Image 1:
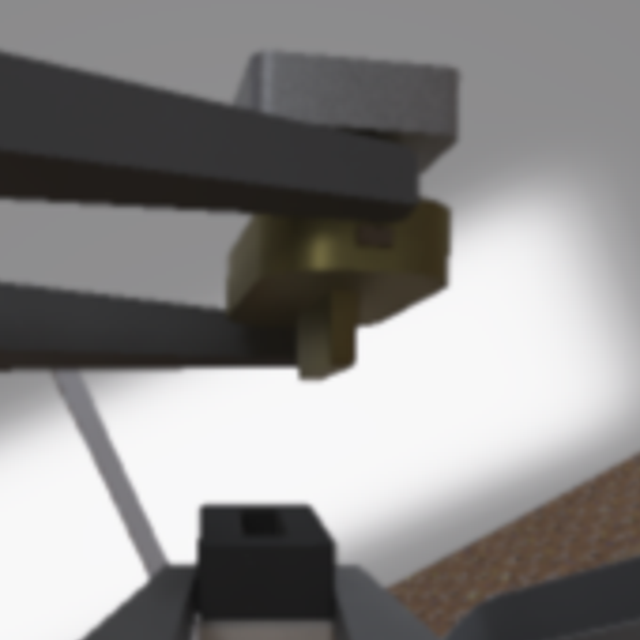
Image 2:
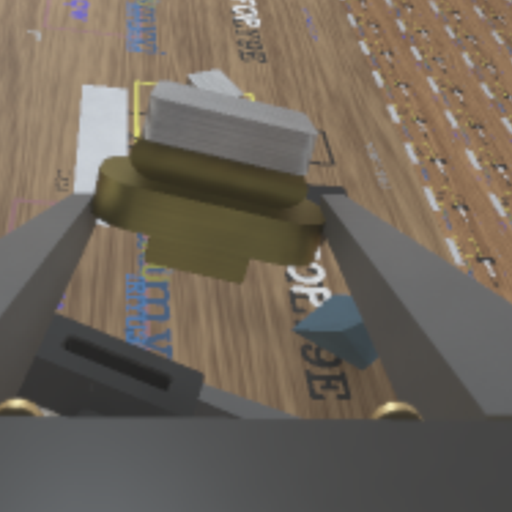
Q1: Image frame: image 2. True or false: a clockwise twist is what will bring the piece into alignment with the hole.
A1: True
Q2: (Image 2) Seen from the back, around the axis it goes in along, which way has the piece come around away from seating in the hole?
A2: Counterclockwise
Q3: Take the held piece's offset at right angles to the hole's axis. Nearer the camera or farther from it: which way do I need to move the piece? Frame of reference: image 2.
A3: Nearer the camera.
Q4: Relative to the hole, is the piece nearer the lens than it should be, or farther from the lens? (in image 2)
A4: Farther
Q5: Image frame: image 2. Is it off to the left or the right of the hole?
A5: right
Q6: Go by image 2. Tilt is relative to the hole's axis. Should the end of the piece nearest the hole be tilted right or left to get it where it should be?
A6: left
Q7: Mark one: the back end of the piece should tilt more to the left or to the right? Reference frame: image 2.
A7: right
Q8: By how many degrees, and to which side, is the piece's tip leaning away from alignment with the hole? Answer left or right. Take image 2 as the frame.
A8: 7 degrees, right
